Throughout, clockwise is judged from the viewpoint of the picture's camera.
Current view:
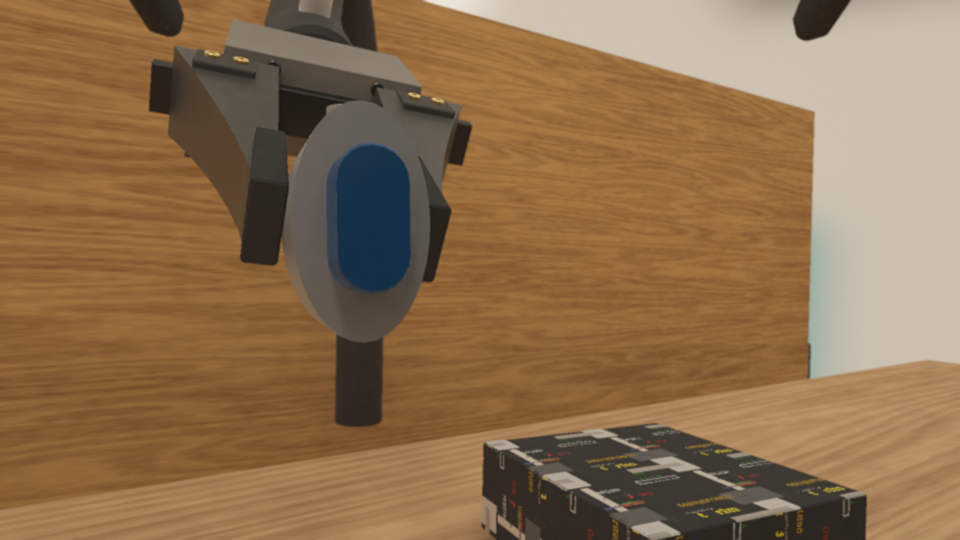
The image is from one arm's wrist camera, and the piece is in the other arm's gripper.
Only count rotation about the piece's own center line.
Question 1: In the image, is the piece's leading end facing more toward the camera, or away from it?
Toward

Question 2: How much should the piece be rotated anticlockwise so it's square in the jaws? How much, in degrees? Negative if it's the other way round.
-7
